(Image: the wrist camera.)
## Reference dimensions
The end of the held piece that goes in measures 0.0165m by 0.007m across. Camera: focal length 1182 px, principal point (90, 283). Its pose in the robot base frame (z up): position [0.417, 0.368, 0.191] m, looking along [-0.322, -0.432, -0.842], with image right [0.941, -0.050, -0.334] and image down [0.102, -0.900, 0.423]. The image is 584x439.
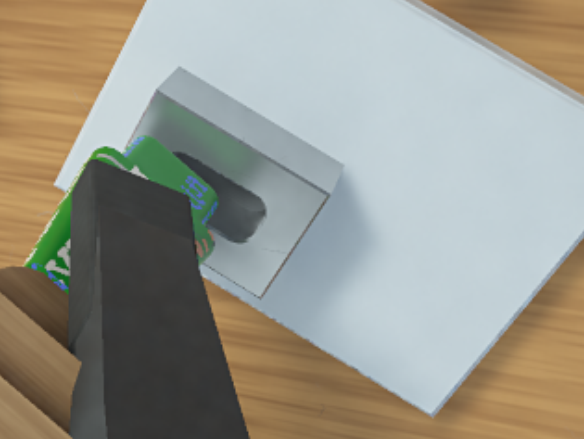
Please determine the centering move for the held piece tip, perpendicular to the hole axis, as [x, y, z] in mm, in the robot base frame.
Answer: [4.7, -4.8, 0.0]
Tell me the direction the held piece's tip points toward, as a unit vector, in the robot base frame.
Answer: [0.02, 0.02, -1.00]
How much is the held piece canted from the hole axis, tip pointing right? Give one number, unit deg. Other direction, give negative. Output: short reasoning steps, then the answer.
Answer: Tip at (171, 178)
50 mm back along its center line: (49, 329)
If it were straight, that would be at (56, 323)
The difference has a component of 7.2 px left
At about 7.89 px/mm, that's 7.2 / 7.89 = 0.9 mm
Its back end leans asin(0.9 / 50) = 1° that way, so its tip points right
Answer: 1
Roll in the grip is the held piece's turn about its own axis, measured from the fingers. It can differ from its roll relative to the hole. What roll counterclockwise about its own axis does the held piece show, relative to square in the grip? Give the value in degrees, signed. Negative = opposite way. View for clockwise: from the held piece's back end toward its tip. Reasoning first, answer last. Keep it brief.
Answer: Across its tip, its midline runs from (133, 145) to (209, 211)
Square in the fingers, that would run from (129, 152) to (214, 204)
So it's rolled about 11° clockwise
Answer: -11
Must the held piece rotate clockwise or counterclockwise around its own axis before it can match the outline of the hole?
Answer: counterclockwise
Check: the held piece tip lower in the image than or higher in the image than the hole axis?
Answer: higher
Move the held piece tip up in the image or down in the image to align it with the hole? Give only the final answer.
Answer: down
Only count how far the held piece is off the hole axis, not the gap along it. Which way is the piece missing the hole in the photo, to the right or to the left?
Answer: It's missing it to the left.
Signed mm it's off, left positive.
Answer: 4.9 mm
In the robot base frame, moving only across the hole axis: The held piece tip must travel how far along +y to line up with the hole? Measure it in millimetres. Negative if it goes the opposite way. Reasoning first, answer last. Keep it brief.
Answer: Move right ≈ 4.9 mm, along [1.00, -0.05, 0.00]
Move down in the image ≈ 4.5 mm, along [-0.05, -1.00, 0.00]
y: 4.9 × -0.05 + 4.5 × -1.0 = -4.7 mm
Answer: -4.7
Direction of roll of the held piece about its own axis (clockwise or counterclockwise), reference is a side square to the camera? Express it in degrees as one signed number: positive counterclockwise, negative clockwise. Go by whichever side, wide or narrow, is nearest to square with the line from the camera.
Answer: -3
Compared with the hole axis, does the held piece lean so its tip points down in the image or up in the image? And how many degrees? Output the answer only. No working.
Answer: 1° up
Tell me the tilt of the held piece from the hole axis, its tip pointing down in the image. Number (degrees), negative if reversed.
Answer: -1
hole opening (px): (209, 197)
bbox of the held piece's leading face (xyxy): [127, 136, 216, 219]
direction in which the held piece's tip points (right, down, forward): [0.35, -0.44, 0.83]
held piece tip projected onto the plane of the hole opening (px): (180, 167)
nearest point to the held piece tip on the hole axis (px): (201, 209)
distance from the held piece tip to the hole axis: 6.7 mm
